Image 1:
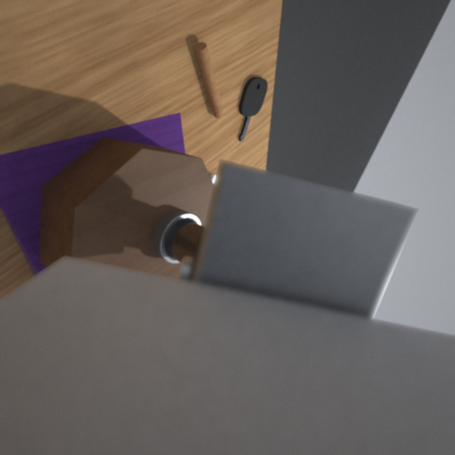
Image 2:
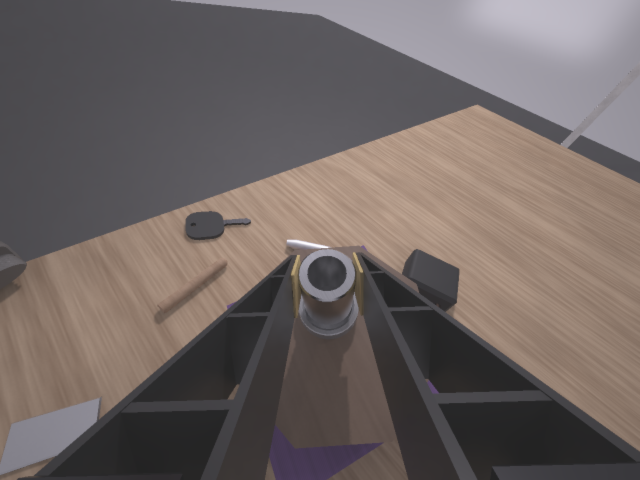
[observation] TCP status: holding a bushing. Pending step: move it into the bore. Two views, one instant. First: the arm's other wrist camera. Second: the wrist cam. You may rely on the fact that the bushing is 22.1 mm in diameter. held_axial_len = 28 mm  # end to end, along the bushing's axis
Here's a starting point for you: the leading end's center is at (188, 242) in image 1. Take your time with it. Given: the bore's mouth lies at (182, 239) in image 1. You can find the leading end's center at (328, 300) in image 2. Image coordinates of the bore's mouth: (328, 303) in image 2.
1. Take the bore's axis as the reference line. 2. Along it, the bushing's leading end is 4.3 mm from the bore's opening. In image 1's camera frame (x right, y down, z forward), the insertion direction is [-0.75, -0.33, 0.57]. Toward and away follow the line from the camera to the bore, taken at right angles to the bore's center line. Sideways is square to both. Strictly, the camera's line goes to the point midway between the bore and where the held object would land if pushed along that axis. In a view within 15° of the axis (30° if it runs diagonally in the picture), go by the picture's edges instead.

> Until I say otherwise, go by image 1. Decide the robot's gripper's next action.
It's lined up and straight, so guide it straight in.

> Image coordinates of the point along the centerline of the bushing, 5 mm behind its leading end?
(194, 245)

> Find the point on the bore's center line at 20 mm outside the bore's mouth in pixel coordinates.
(209, 253)

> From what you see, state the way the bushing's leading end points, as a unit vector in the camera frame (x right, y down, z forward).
[-0.75, -0.33, 0.57]

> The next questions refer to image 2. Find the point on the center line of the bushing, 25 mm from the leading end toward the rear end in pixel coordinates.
(327, 275)

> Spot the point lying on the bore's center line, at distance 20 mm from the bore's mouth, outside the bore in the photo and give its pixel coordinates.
(327, 286)

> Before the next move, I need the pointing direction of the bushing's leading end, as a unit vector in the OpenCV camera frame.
[0.04, 0.57, 0.82]

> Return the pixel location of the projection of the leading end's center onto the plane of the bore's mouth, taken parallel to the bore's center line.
(328, 303)

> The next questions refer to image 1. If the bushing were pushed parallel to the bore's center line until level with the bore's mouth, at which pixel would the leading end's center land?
(182, 239)

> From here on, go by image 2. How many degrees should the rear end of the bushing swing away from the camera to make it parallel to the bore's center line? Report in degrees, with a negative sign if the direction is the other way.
0
